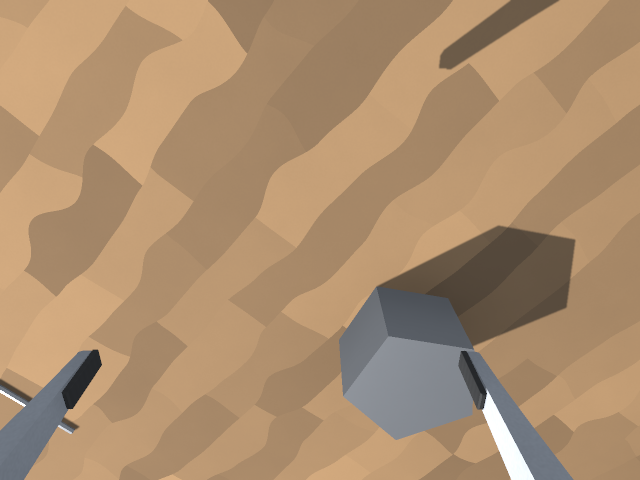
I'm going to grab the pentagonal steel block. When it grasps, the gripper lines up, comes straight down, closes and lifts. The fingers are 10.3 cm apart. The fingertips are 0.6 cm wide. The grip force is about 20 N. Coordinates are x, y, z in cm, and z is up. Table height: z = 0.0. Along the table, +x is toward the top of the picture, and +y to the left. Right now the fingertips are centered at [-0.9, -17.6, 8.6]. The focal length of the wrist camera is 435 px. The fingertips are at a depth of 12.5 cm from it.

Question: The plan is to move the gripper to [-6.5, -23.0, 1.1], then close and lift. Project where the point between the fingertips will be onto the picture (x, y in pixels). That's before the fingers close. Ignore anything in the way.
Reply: [403, 347]

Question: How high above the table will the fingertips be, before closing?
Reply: 1.1 cm

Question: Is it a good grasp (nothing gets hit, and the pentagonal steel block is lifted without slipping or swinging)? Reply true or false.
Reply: true
